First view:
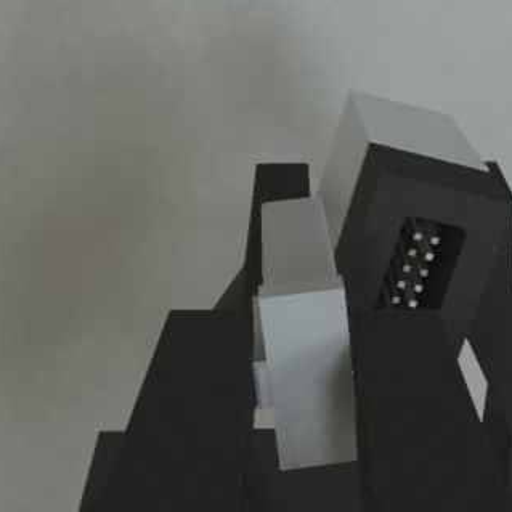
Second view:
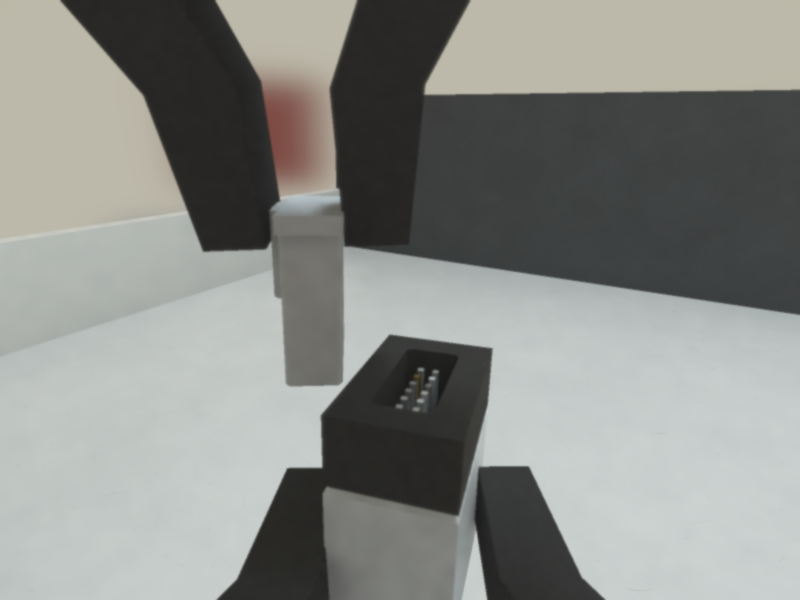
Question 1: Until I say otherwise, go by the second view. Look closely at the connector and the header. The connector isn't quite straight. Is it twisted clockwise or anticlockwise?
anticlockwise
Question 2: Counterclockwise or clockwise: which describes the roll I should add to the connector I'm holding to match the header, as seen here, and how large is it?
Clockwise, 22°.
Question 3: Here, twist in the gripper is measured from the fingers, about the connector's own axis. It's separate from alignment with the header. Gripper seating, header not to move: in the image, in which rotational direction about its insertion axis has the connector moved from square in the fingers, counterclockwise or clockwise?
Counterclockwise
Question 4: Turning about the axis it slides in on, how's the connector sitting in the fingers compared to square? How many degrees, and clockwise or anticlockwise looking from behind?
6 degrees anticlockwise
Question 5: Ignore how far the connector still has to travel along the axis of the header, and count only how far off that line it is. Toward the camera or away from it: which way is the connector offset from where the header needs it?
Away
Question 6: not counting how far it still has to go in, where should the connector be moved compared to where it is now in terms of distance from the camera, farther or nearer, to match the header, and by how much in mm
nearer, 4.3 mm
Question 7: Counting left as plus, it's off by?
12.6 mm
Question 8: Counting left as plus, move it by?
-12.6 mm
